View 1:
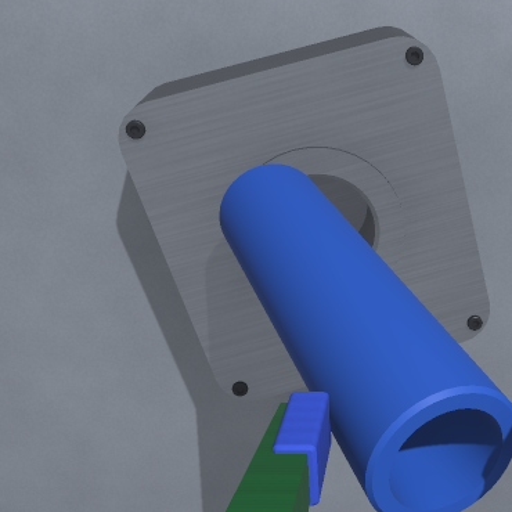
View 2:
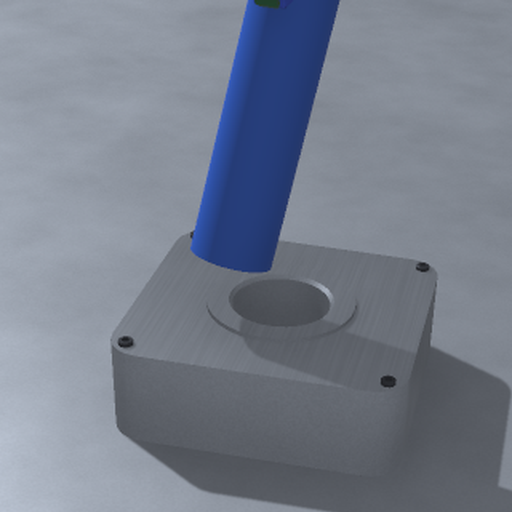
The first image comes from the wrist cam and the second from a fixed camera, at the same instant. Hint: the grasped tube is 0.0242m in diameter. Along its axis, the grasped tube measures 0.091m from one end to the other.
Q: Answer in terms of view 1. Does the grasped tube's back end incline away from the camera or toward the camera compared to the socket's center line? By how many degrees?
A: away, 5°
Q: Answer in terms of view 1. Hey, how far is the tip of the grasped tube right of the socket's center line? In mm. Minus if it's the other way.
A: -11.6
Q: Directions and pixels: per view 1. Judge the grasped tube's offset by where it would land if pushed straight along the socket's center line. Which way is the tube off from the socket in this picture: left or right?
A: left
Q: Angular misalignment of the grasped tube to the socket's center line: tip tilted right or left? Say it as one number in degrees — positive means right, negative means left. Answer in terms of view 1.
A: -17
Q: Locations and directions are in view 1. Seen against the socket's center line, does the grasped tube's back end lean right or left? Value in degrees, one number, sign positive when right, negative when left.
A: 17
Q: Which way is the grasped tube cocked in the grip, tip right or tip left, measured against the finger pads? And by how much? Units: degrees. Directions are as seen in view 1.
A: left, 25°
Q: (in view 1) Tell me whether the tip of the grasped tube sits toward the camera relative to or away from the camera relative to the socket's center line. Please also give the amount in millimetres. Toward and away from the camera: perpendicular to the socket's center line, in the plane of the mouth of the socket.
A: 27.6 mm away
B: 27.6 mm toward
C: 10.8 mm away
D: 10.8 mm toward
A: D
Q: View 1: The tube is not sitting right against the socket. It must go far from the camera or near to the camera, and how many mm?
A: Far from the camera, by 10.8 mm.
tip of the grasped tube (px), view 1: (271, 213)
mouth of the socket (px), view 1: (319, 233)
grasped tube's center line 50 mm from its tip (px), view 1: (345, 317)
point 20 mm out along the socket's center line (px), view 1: (321, 261)
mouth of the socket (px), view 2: (281, 299)
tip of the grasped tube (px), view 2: (231, 257)
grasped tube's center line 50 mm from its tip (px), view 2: (271, 90)
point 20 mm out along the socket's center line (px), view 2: (283, 241)
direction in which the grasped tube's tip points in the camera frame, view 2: [-0.27, 0.90, 0.33]
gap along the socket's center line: 16.5 mm
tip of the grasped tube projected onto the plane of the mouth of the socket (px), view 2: (231, 305)
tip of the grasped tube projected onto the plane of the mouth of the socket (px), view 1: (273, 193)
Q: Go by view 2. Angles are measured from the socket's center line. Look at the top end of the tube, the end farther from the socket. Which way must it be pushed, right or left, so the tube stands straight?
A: Left
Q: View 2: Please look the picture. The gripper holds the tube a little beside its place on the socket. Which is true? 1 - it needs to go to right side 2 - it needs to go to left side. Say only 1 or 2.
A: 1
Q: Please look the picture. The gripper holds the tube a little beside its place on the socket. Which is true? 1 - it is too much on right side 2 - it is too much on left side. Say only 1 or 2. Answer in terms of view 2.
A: 2
